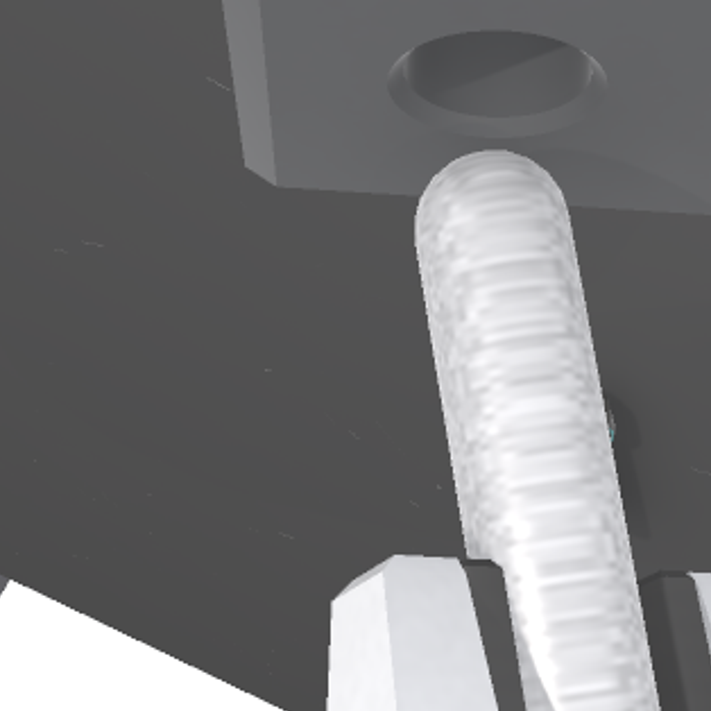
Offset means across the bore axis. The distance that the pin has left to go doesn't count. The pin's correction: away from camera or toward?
Toward the camera.
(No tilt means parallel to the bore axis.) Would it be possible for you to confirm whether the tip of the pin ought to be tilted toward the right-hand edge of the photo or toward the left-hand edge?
It ought to be tilted toward the right-hand edge.
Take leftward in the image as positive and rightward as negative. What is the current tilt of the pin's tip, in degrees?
12°
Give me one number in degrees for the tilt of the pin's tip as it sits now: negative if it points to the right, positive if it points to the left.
+12°
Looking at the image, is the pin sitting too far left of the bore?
Yes
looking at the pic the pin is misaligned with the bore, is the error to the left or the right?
to the left
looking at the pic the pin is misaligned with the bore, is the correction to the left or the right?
to the right
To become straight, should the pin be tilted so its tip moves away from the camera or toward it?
It should be tilted so its tip moves away from the camera.
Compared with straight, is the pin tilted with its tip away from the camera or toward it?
It's tilted with its tip toward the camera.
